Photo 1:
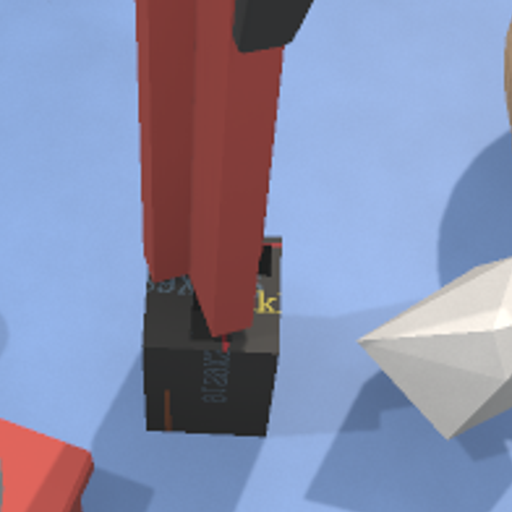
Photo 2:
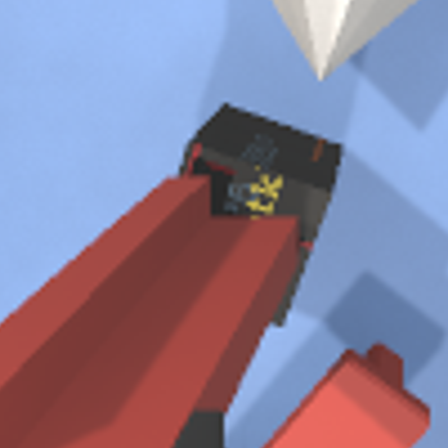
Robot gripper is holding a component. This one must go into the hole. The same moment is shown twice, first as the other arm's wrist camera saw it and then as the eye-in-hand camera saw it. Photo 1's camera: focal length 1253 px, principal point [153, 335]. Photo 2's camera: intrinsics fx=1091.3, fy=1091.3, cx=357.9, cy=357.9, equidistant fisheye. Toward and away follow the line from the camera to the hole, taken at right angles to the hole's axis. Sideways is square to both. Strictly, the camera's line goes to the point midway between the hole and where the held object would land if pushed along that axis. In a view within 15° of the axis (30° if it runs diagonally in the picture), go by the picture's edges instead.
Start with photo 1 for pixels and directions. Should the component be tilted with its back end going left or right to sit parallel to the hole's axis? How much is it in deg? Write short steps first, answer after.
Tip at [214, 288]
50 mm back along its center line: [222, 141]
If it were straight, that would be at [221, 153]
The difference has a component of 0.4 px right
At about 5.4 px/mm, that's 0.4 / 5.4 = 0.1 mm
Its back end leans asin(0.1 / 50) = 0° that way
=> 0°
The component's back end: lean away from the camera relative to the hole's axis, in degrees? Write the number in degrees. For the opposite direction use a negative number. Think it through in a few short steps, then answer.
If it were straight, the component would be seen about 30° from end-on
It's seen about 33° from end-on
Its back end leans 33 - 30 = 3° away from the camera, so its tip points towards the camera
=> 3
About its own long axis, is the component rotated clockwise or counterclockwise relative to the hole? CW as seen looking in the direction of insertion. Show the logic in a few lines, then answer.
Across its tip, its midline runs from [164, 301] to [262, 275]
Matched to the hole, that would run from [162, 285] to [265, 290]
So it's rolled about 20° counterclockwise
=> counterclockwise
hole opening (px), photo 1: [213, 290]
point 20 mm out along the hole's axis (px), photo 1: [215, 242]
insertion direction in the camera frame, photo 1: [0.02, 0.46, 0.89]
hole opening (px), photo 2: [236, 236]
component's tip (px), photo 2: [235, 237]
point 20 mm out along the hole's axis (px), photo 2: [220, 268]
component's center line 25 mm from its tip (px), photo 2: [208, 275]
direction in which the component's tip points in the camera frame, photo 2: [0.09, -0.37, 0.93]
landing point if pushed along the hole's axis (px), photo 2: [236, 236]
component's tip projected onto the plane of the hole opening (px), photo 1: [213, 290]
